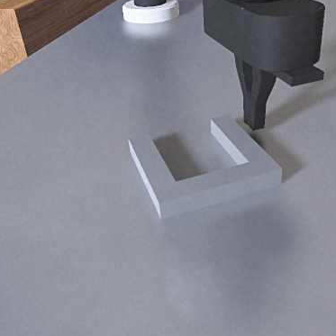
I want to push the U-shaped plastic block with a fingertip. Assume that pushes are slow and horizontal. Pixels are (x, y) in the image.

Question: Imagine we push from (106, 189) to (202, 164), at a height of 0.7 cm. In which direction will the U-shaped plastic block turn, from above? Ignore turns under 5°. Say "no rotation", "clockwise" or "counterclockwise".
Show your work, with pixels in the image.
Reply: In the image, it goes mostly right.
The center of mass is at (203, 165).
The push's line passes through the center of mass.
Pushing right, through the center of mass, slides it with almost no turn.
Answer: no rotation
